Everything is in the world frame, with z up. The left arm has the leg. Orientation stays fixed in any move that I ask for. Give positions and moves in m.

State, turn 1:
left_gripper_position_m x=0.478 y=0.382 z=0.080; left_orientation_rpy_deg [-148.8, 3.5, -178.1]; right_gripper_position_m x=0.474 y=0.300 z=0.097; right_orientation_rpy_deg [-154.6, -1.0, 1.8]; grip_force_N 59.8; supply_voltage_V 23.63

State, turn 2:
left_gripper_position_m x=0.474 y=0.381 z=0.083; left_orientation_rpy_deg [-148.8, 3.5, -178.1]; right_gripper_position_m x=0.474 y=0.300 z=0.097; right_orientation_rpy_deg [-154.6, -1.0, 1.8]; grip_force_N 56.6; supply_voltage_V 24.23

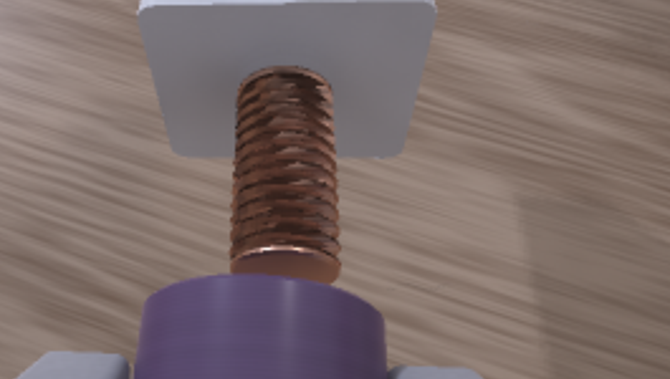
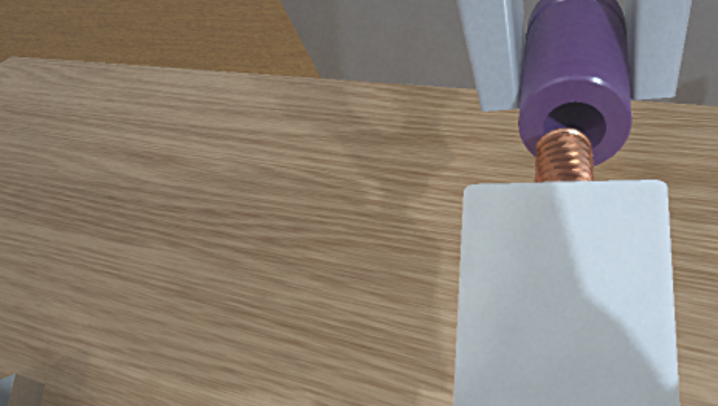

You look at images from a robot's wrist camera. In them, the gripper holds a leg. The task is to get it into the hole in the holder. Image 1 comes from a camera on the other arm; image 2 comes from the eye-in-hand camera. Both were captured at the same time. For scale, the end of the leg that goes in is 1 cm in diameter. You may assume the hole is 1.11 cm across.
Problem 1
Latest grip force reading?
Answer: 56.6 N
